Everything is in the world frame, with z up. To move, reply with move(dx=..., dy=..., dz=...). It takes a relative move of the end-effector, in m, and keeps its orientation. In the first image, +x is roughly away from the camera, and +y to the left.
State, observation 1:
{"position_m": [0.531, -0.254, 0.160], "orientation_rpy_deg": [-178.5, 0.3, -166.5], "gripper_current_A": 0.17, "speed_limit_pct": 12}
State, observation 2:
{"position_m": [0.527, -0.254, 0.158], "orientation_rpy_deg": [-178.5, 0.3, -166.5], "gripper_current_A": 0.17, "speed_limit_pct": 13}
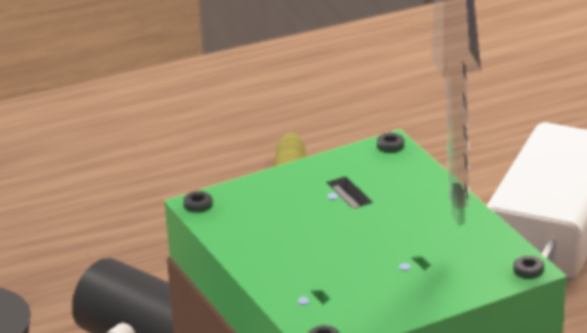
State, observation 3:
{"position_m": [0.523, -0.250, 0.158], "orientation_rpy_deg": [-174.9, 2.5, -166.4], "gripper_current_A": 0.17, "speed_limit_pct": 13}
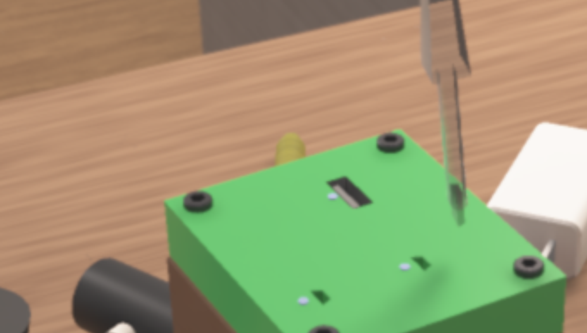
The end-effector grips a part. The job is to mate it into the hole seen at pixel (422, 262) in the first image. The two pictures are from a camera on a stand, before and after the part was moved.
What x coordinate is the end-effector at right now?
0.523 m
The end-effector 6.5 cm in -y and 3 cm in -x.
move(dx=-0.030, dy=-0.065, dz=0.000)
